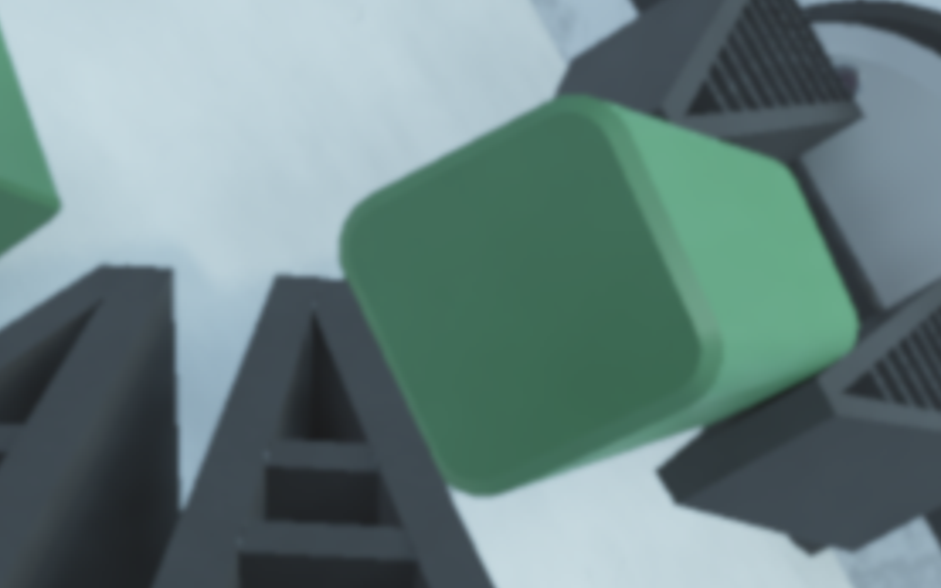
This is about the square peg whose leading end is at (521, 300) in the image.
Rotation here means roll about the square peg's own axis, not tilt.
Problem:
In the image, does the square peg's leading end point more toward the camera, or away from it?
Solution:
Toward

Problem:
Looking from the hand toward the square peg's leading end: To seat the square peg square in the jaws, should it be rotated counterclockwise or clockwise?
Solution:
Clockwise

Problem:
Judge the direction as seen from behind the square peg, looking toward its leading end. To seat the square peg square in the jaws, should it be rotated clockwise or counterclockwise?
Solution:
Clockwise

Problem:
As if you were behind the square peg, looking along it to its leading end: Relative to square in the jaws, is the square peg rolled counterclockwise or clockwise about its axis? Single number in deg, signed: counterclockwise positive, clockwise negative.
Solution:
5
